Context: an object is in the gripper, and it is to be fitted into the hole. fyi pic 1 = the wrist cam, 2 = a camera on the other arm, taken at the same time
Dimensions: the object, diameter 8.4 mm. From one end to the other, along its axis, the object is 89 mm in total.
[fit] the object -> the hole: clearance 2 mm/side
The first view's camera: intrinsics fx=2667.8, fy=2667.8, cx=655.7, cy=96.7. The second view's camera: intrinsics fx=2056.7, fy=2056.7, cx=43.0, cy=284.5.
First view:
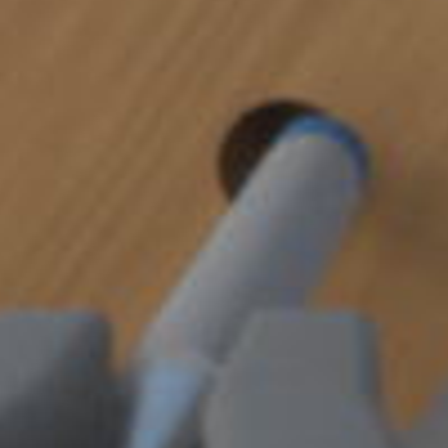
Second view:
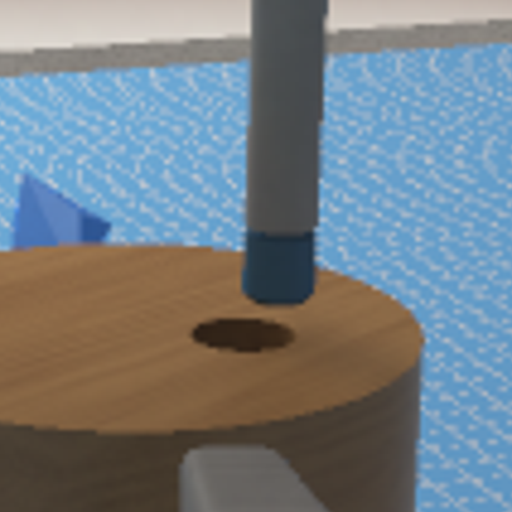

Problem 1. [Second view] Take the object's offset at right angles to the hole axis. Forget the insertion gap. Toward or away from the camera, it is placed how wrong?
Too far away from the camera
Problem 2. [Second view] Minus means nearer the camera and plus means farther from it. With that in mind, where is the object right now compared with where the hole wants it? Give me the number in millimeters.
+1 mm
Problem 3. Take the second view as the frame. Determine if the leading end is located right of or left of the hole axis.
Right
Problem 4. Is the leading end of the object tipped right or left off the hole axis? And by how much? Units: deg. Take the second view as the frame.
Left, 1 degree
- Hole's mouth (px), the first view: (286, 167)
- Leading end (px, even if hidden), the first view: (322, 161)
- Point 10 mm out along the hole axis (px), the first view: (269, 193)
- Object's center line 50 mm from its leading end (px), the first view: (232, 316)
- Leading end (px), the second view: (278, 298)
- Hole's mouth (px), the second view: (243, 334)
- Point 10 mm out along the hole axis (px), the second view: (245, 252)
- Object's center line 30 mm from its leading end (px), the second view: (288, 43)
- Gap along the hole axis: 4 mm
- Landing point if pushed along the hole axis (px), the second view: (277, 332)
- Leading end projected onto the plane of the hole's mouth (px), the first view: (329, 151)
